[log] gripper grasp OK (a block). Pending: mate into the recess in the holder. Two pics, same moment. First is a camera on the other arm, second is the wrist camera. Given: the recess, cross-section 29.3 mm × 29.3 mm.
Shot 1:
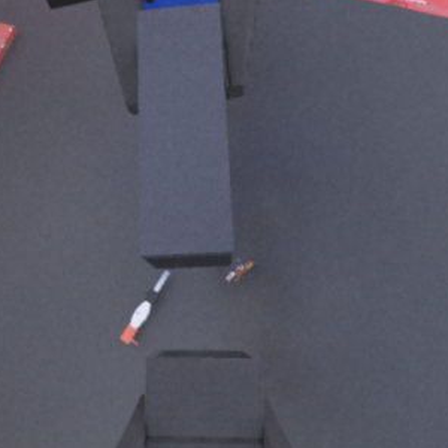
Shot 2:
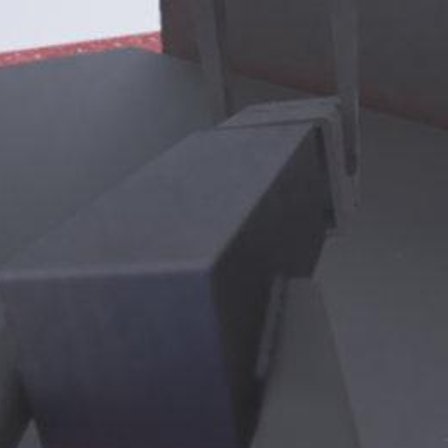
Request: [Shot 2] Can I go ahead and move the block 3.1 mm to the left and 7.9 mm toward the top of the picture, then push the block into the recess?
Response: No. That move goes the wrong way. Twist the block 2° anticlockwise, as seen from its tail end. Shift the block 3.1 mm to the left and 7.9 mm toward the bottom of the picture. Then slide it straight in.
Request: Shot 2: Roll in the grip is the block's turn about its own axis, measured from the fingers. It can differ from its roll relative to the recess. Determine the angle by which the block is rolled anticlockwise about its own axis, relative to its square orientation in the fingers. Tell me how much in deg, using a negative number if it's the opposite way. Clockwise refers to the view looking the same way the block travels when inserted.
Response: 5
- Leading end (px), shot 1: [190, 262]
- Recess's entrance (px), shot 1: [203, 353]
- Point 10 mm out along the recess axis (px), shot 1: [202, 323]
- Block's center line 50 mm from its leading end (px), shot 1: [184, 123]
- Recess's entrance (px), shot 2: [278, 183]
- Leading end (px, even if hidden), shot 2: [262, 185]
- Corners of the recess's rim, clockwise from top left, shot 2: [218, 137], [322, 126], [336, 228], [237, 236]
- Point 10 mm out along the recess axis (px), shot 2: [270, 193]
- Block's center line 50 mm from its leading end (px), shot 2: [203, 263]
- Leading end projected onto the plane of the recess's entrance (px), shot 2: [288, 156]
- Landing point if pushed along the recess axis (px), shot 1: [190, 355]
